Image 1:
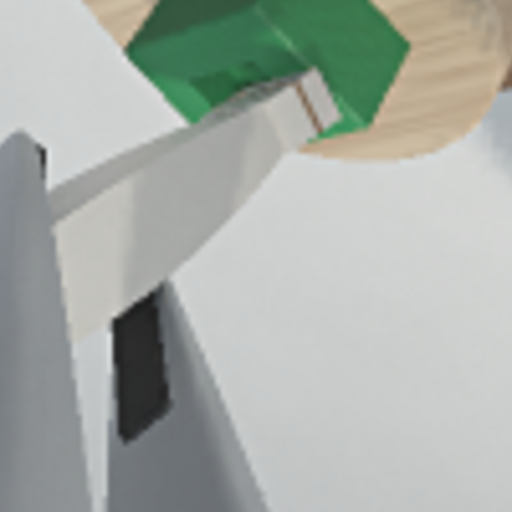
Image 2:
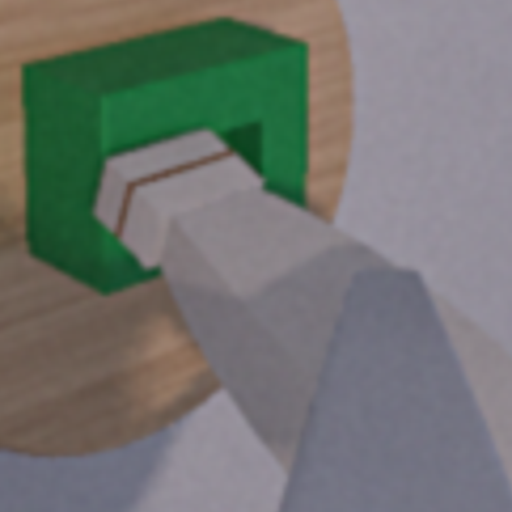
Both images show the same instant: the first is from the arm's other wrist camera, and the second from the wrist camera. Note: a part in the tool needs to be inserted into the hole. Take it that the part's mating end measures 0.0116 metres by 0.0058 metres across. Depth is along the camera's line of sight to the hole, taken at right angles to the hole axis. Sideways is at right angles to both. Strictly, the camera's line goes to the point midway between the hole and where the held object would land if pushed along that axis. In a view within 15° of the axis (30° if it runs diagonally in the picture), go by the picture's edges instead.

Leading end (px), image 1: (295, 100)
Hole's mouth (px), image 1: (237, 90)
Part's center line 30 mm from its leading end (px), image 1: (99, 234)
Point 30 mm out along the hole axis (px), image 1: (108, 303)
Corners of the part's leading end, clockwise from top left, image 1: (252, 86), (317, 68), (341, 115), (274, 130)
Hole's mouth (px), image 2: (213, 165)
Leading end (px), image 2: (150, 168)
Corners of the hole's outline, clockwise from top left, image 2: (162, 149), (262, 119), (262, 181), (163, 213)
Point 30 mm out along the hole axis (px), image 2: (445, 262)
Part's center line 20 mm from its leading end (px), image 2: (291, 307)
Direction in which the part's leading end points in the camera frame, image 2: [-0.66, -0.48, 0.57]
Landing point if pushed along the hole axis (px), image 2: (140, 164)
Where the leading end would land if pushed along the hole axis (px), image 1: (300, 91)
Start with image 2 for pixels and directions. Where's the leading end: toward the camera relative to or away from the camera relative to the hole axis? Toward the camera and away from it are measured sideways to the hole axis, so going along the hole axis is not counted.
Toward
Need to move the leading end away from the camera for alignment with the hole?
Yes
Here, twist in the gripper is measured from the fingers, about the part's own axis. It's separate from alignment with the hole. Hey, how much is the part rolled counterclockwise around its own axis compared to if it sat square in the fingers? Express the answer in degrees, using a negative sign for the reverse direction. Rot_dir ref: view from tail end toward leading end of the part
0
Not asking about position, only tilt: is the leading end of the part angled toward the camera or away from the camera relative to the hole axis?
Toward
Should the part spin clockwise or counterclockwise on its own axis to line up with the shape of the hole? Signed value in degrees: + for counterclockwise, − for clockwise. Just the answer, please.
0
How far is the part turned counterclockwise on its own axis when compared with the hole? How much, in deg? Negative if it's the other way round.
0
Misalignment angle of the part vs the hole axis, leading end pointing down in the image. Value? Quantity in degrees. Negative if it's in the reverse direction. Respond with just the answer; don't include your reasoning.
-17
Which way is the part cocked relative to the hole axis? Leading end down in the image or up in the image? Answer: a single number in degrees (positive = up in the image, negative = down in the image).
17
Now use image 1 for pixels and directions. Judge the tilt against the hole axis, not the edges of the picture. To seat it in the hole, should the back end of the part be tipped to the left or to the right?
right
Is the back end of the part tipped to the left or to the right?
left
